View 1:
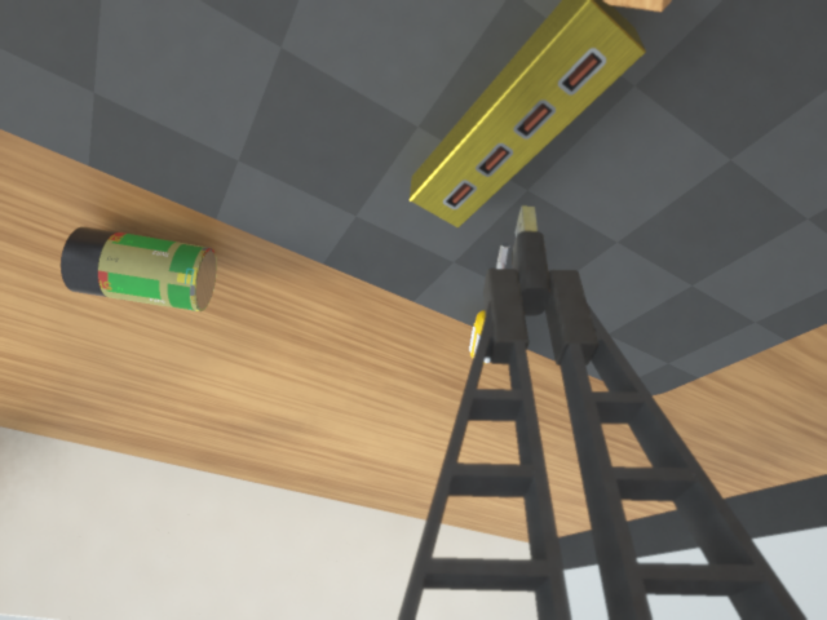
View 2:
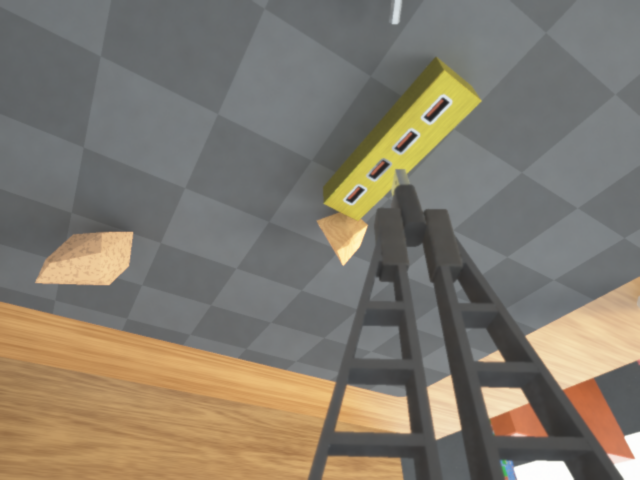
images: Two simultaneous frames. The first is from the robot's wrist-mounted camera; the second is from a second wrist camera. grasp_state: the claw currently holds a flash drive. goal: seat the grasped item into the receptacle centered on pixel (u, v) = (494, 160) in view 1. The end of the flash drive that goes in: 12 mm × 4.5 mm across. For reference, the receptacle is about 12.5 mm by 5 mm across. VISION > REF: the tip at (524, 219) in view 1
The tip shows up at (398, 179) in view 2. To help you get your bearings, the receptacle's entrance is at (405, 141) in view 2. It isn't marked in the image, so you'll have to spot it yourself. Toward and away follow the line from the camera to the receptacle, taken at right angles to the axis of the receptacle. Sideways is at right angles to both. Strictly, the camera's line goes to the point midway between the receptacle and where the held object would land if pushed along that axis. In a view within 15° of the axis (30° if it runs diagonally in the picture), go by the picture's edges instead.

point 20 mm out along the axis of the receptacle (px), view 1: (496, 195)
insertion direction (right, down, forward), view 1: [0.06, -0.80, 0.60]
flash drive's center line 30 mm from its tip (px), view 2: (411, 225)
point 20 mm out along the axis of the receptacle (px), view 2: (413, 165)
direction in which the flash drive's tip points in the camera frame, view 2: [-0.03, -0.71, 0.70]
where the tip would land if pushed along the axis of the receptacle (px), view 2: (388, 141)
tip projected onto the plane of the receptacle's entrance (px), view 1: (518, 162)
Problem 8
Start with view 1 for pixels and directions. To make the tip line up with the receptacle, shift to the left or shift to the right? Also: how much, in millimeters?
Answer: left, 8.8 mm
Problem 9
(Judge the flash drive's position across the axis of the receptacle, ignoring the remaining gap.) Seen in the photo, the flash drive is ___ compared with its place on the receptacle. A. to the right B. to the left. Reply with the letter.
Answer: A
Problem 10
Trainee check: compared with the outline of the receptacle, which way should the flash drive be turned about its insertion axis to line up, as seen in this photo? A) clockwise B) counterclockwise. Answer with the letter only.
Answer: A
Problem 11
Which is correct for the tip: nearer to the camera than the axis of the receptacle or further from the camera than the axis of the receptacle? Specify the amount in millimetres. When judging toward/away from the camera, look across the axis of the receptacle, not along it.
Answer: further, 2.3 mm
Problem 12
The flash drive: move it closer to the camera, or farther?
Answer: Closer
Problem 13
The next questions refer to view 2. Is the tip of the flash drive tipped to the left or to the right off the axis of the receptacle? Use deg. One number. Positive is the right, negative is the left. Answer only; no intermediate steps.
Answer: -1
